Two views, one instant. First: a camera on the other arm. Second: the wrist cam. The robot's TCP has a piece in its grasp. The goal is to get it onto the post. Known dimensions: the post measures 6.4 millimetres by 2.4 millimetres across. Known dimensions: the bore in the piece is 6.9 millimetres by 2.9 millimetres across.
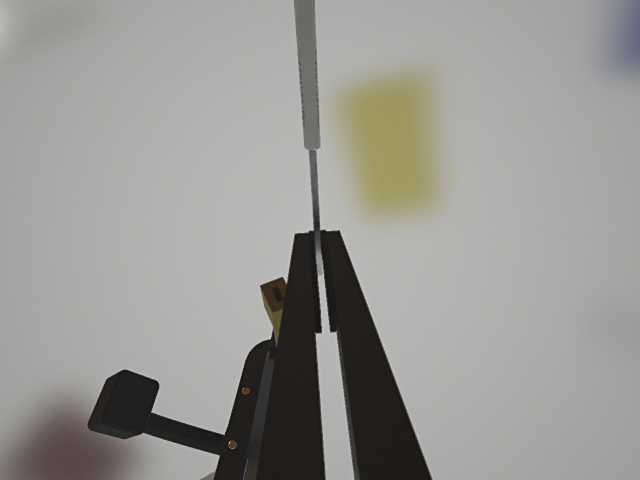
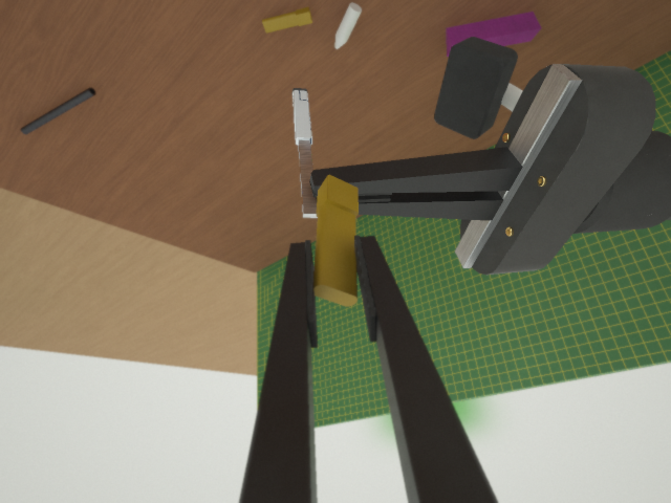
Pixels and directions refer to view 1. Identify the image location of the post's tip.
x=319, y=269
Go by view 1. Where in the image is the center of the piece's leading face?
x=277, y=294
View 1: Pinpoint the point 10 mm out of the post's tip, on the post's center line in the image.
x=320, y=285
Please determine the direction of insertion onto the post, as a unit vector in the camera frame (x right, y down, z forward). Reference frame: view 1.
[-0.04, -0.73, -0.68]
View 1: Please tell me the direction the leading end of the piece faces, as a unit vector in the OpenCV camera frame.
[0.00, -0.65, -0.76]
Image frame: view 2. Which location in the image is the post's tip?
x=310, y=215
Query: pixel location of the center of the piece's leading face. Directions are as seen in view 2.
x=337, y=189
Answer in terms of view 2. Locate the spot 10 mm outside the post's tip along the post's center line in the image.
x=311, y=232
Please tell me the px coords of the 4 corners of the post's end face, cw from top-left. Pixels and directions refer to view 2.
x=303, y=213, x=317, y=213, x=317, y=217, x=303, y=217
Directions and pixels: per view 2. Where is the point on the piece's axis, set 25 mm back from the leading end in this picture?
x=336, y=230
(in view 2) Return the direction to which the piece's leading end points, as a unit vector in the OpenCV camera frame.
[0.02, -0.72, 0.69]
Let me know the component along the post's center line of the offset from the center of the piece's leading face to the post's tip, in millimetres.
1.4
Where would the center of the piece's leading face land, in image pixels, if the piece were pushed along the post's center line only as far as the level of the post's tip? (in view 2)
x=337, y=187
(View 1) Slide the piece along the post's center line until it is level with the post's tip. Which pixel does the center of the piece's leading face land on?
x=277, y=291
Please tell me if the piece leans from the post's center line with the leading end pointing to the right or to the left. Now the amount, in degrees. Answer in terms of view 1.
1° right
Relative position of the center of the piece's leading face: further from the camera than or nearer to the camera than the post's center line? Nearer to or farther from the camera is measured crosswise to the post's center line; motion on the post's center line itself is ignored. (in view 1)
Nearer
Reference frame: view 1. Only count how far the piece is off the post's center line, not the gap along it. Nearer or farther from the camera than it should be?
nearer
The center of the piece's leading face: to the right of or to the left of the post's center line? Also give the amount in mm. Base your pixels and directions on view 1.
17.3 mm left
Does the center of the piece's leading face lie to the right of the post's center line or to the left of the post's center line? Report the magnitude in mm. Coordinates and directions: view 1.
17.3 mm left
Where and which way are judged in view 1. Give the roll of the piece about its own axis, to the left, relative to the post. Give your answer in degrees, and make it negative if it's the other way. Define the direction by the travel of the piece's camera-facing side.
-21
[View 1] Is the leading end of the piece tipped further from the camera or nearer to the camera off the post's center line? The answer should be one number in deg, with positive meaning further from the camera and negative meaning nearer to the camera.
-7
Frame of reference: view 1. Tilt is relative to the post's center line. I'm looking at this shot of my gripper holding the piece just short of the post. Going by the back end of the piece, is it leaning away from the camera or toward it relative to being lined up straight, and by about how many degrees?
Away from the camera, 7°
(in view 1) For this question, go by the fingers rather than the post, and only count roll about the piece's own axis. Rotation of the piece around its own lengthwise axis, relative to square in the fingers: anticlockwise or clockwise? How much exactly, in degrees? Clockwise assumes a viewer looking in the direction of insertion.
32° clockwise
